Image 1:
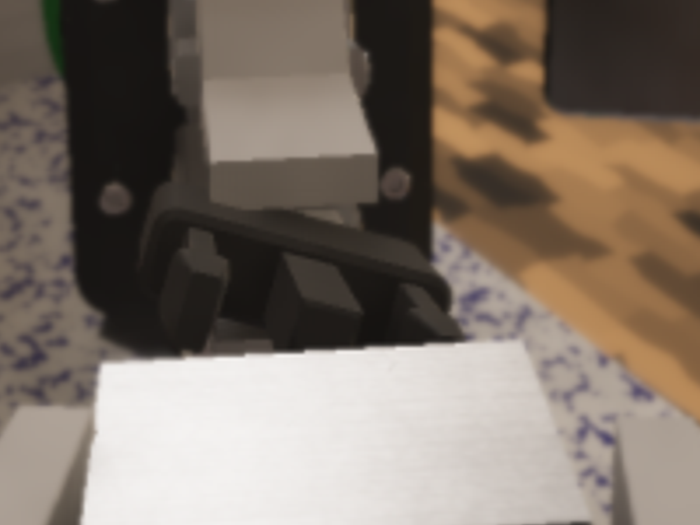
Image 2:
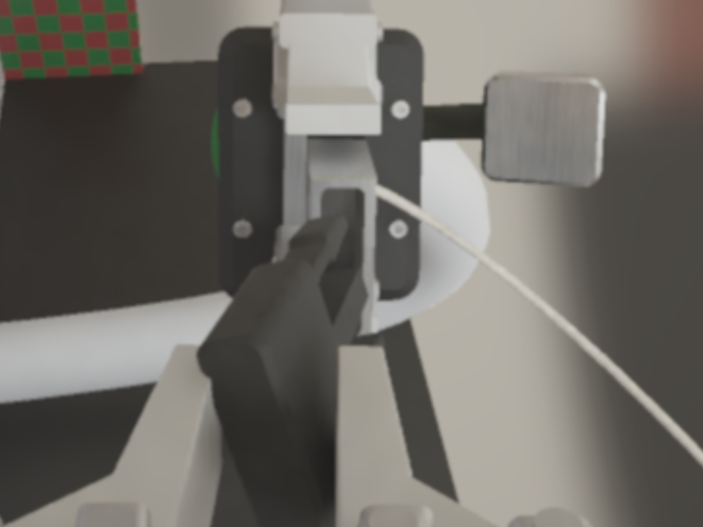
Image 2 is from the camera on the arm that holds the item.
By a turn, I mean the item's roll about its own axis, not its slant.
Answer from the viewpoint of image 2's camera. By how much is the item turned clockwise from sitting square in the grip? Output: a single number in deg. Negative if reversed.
-18
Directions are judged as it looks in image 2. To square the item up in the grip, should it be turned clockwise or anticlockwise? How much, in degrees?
clockwise, 18 deg
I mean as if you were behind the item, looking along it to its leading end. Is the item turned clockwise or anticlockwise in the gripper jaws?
anticlockwise
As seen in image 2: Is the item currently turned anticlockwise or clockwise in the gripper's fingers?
anticlockwise
